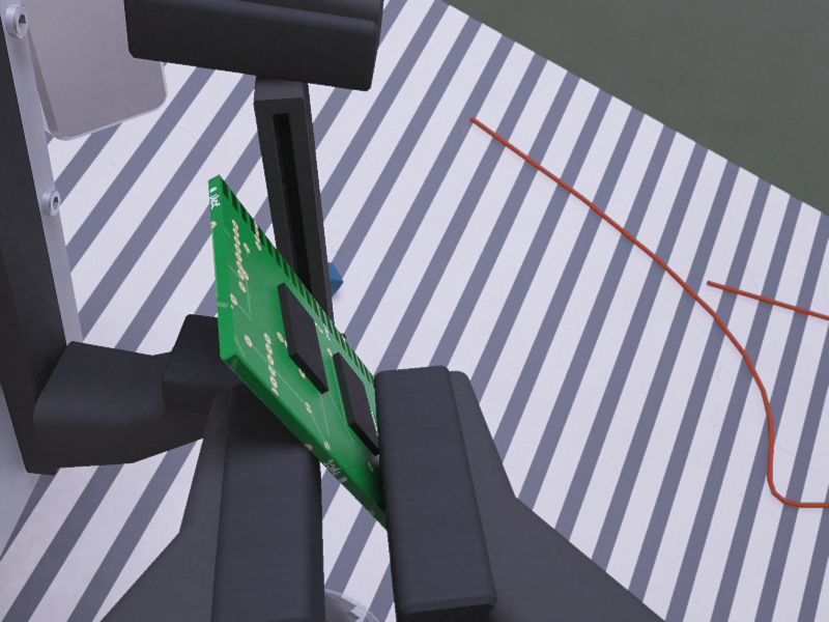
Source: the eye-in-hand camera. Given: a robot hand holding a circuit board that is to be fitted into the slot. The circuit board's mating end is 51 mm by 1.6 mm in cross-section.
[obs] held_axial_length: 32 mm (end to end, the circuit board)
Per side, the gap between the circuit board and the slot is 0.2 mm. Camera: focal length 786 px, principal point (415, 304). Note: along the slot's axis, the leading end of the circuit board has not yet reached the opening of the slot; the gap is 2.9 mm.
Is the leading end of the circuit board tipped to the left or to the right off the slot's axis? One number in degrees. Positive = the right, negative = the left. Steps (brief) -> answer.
Leading end at (316, 310)
30 mm back along its center line: (353, 478)
If it were straight, that would be at (322, 482)
The difference has a component of 31.8 px to the right
At about 8.94 px/mm, that's 31.8 / 8.94 = 3.6 mm
Its back end leans asin(3.6 / 30) = 7° that way, so its leading end points to the left
So: -7

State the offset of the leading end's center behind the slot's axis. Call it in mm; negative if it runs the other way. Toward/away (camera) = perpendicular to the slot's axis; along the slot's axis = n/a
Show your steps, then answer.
Leading end at (316, 310), slot at (303, 282)
Gap along the axis ≈ 2.9 mm
Pushed straight in, it lands at (316, 297)
Its miss has a component of 15.4 px away from the viewer
Scale that way ≈ 5.49 px/mm
Offset = 15.4 / 5.49 = 2.8 mm
So: +2.8

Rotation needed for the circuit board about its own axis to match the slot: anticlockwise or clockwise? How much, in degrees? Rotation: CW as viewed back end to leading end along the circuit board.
23 degrees clockwise

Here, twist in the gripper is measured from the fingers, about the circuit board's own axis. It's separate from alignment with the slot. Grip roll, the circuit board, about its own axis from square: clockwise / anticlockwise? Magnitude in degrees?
23 degrees anticlockwise

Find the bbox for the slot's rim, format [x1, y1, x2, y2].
[272, 116, 326, 405]

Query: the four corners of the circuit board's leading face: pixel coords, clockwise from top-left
(210, 183), (222, 176), (395, 404), (386, 409)
